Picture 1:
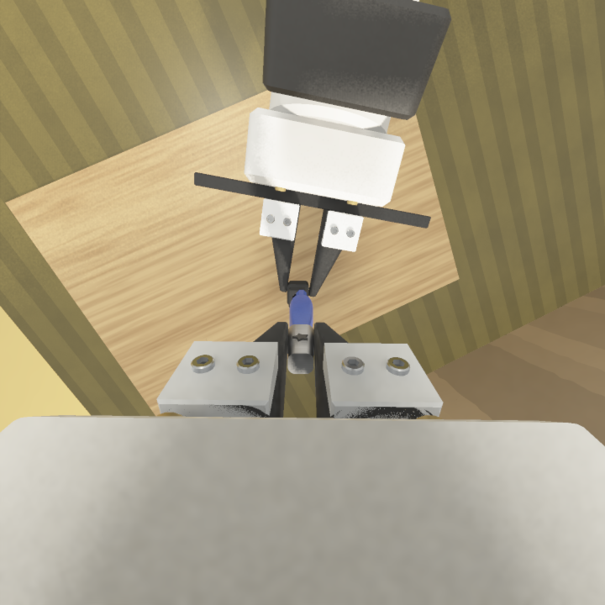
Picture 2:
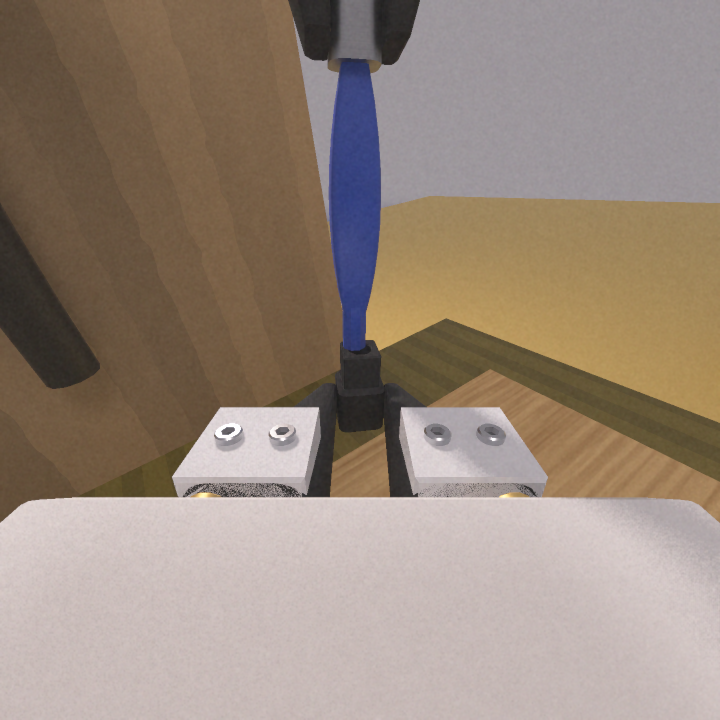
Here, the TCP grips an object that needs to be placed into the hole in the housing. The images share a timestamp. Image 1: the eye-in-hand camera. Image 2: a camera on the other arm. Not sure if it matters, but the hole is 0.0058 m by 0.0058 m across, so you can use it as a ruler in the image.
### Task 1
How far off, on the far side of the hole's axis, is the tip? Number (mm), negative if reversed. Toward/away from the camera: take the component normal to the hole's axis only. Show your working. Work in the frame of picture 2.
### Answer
Picture 2: tip at [354, 346], hole at [359, 348]
Picture 1: tip at [301, 294], hole at [297, 299]
Let g be the gap along the axis, d the offset away from picture 2's camera, and s the offset to the right in picture 2
s ≈ -1.5 mm
In picture 2 it looks 0.5 mm out along the axis: 0.88 g + 0.48 d = 0.5
In picture 1 it looks -2.6 mm out along the axis: 0.24 g + 0.97 d - 0.1 s = -2.6
Solving: g = 2.4 mm, d = -3.4 mm
So: -3.4
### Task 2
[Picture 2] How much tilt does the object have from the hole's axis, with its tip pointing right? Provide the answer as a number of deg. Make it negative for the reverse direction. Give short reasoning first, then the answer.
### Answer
Tip at [354, 346]
50 mm back along its center line: [354, 87]
If it were straight, that would be at [356, 84]
The difference has a component of 2.2 px left
At about 5.84 px/mm, that's 2.2 / 5.84 = 0.4 mm
Its rear end leans asin(0.4 / 50) = 0° that way
So: 0
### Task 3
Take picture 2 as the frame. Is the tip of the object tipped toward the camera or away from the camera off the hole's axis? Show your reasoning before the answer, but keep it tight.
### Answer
If it were straight, the object would be seen about 62° from end-on
It's seen about 64° from end-on
Its rear end leans 64 - 62 = 2° away from the camera, so its tip points toward the camera
So: Toward
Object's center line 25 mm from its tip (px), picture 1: [301, 309]
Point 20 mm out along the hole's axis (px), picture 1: [296, 309]
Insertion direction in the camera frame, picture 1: [0.00, -0.25, 0.97]
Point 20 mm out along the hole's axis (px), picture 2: [361, 271]
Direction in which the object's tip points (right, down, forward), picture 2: [-0.01, 0.88, 0.47]
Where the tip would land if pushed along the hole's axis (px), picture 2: [354, 354]
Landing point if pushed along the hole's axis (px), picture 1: [301, 293]
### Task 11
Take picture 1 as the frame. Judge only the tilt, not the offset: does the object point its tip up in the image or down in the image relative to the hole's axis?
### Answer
Up
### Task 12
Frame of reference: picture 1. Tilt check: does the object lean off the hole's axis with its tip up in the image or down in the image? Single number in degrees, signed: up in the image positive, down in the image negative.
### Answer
+3
